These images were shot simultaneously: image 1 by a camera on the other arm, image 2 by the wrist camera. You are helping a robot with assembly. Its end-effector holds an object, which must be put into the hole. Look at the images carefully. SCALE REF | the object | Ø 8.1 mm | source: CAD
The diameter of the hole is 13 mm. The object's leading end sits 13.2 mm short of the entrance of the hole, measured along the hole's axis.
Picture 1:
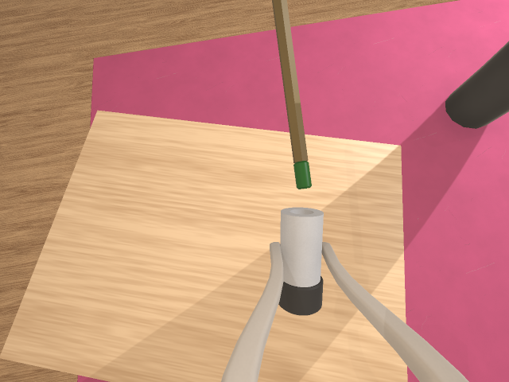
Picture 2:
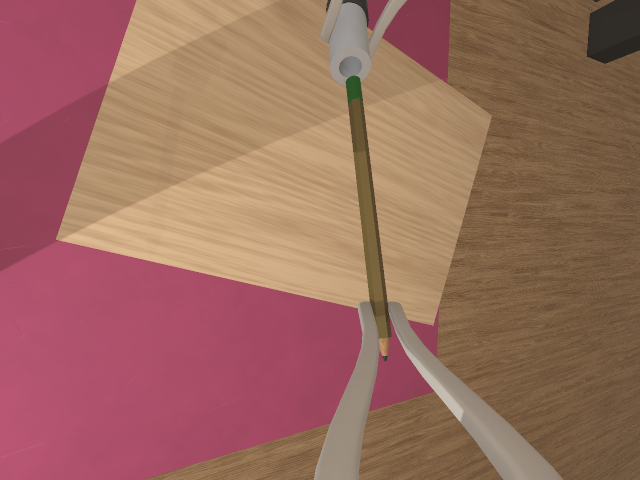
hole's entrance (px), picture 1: [301, 211]
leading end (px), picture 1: [304, 188]
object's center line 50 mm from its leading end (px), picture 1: [292, 96]
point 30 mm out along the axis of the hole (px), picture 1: [303, 157]
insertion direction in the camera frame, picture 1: [0.00, 0.99, 0.15]
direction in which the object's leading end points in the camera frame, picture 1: [0.13, 0.99, 0.01]
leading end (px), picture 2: [352, 80]
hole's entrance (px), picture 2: [350, 67]
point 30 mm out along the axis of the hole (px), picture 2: [352, 106]
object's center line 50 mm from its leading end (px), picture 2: [362, 164]
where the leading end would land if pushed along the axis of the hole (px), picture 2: [351, 63]
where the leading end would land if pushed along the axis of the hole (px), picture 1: [303, 212]
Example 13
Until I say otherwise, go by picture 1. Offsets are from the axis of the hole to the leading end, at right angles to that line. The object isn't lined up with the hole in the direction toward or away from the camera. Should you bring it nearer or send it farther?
Farther
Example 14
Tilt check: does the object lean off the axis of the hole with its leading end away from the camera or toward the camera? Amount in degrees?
toward, 6.0 deg
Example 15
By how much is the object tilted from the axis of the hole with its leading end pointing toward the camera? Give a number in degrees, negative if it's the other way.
6.0
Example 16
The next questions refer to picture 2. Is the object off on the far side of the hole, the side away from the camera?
No
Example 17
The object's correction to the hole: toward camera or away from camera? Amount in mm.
Away from camera, 2.4 mm.
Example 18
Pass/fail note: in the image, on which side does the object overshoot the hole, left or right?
Right
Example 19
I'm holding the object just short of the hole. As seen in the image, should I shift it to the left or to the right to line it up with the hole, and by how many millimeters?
To the left, 0.9 mm
